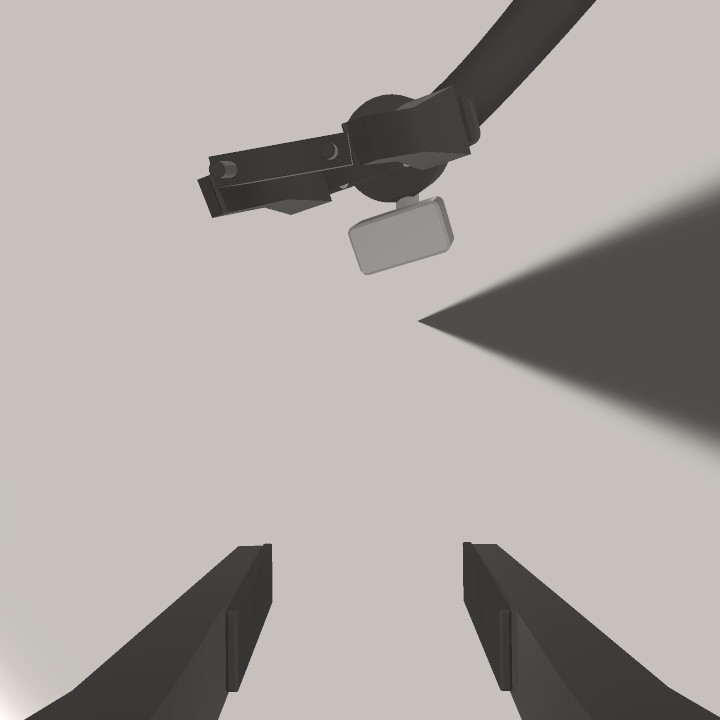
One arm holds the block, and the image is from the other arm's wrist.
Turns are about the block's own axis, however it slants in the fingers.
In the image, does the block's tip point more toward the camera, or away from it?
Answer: toward
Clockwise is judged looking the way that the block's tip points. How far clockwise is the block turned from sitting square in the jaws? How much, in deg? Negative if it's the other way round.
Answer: -9.0
